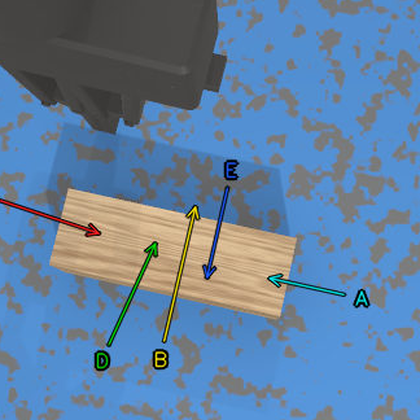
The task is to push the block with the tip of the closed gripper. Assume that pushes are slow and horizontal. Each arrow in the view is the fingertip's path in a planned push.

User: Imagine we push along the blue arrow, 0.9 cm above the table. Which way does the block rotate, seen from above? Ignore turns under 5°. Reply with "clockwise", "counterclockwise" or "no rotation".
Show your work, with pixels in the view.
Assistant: The push goes from (227, 187) to (207, 277).
In the view, it goes mostly down.
The center of mass is at (176, 256).
The push's line passes right of the center of mass.
Pushing down, right of the center of mass, turns it clockwise.
Answer: clockwise
